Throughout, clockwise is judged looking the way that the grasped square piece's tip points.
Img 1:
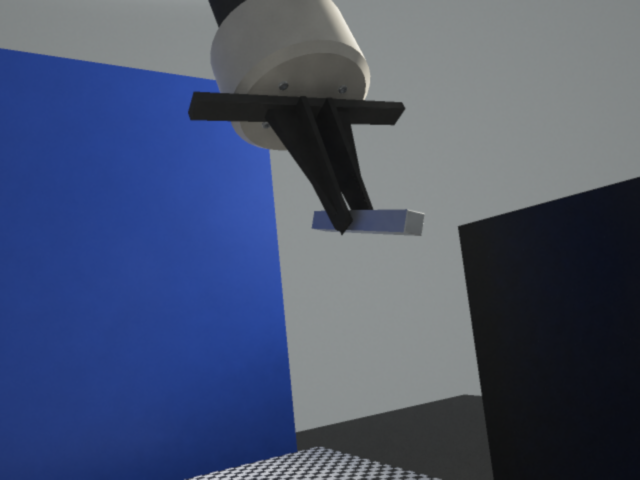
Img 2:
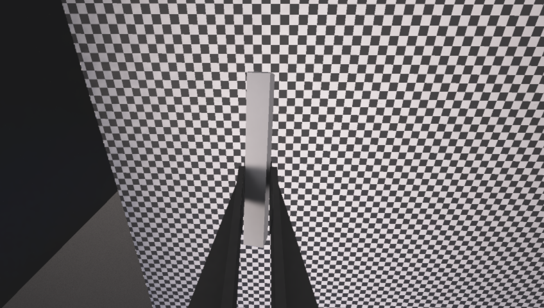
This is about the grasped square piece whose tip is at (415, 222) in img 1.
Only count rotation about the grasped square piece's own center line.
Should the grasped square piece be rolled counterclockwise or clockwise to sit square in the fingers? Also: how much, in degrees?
Clockwise, 14 degrees

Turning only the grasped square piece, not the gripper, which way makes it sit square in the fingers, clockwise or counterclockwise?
Clockwise
